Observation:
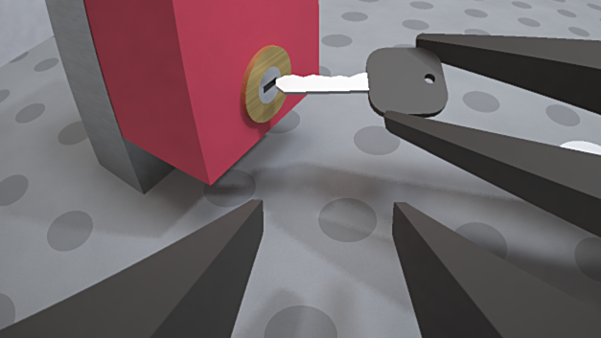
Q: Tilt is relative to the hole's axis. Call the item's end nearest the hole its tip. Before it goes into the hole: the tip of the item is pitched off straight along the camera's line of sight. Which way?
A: Toward the lens

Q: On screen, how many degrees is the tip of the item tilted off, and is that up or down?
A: 18°, down

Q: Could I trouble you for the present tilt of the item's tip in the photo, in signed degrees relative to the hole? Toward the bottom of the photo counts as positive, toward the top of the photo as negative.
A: +18°

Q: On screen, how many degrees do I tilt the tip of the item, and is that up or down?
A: 18°, up

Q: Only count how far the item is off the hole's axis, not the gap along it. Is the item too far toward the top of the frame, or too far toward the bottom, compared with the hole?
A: Too far toward the top

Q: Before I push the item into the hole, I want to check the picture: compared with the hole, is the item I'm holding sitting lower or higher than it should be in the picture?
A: higher
